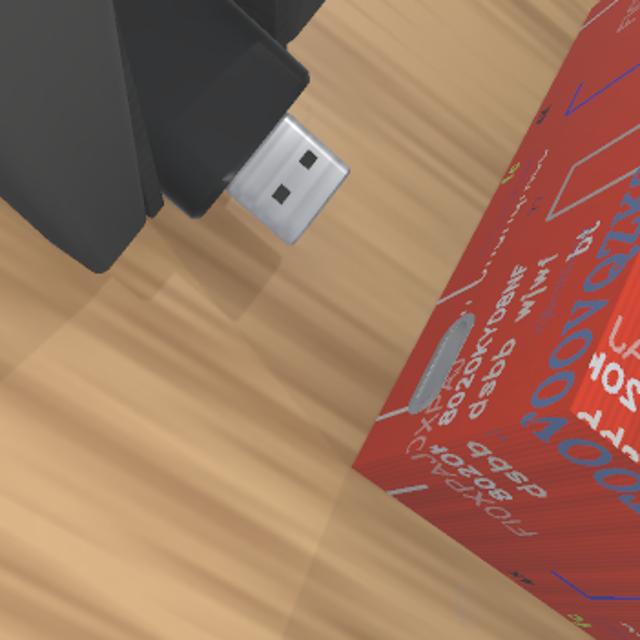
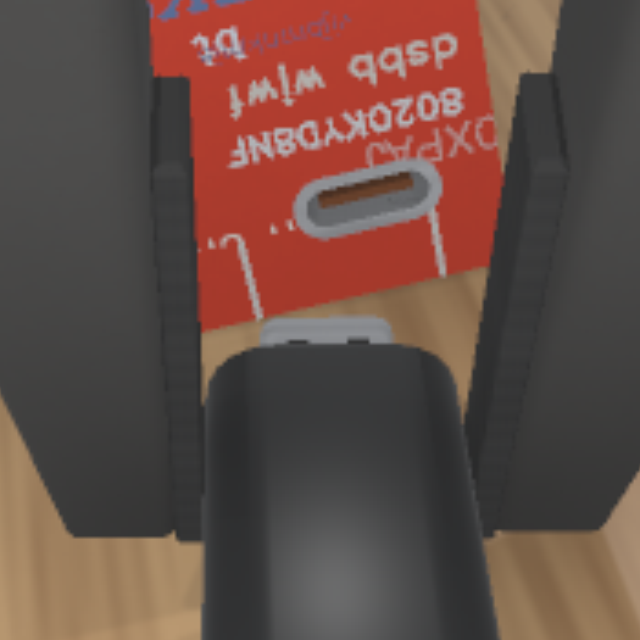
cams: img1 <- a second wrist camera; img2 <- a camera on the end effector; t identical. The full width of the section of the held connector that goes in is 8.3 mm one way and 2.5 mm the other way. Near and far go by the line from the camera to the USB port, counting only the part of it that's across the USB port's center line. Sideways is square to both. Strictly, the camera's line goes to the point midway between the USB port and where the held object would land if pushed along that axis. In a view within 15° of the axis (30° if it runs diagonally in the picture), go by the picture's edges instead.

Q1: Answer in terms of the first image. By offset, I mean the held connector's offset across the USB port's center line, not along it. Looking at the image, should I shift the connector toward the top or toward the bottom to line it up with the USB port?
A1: Shift it toward the bottom of the image.

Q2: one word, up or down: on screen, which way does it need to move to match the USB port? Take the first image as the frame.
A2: down

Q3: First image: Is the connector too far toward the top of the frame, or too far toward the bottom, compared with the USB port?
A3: Too far toward the top

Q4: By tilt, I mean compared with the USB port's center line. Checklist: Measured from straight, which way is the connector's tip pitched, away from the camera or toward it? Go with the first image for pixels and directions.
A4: The tip is pitched 2.4° toward the camera.

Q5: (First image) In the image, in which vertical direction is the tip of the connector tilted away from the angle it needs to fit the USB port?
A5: Down

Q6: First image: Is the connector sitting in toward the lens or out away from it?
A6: out

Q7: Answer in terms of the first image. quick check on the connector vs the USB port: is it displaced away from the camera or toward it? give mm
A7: away from the camera, 2.7 mm
